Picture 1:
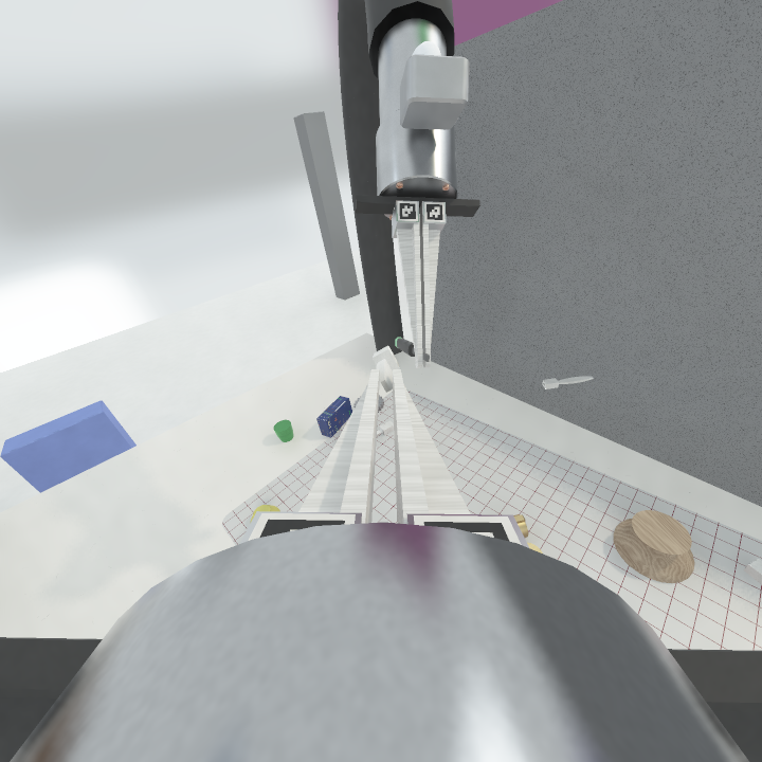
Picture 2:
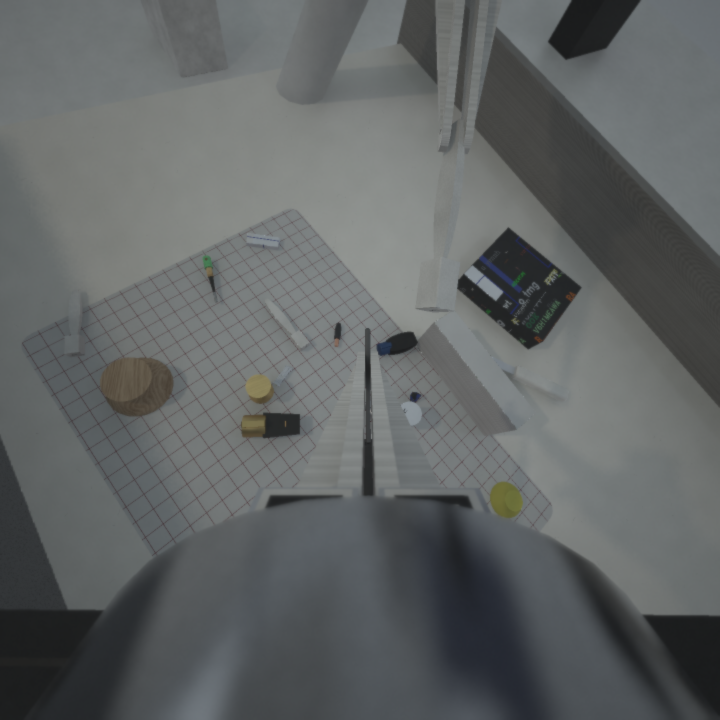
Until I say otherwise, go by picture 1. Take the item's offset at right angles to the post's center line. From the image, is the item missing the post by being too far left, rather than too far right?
Yes

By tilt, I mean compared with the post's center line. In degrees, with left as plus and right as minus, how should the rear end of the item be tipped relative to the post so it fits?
-7°

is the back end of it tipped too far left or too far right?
left

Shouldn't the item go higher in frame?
No

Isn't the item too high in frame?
Yes

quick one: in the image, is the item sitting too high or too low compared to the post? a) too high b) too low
a

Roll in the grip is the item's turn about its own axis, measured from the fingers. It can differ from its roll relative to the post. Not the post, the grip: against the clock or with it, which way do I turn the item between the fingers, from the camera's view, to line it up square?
with

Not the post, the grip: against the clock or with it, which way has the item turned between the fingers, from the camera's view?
against

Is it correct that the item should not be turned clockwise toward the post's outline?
No

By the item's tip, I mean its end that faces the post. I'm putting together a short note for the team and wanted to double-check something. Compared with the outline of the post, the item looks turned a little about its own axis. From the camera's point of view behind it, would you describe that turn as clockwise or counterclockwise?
Counterclockwise

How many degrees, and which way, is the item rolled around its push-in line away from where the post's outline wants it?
29° counterclockwise.
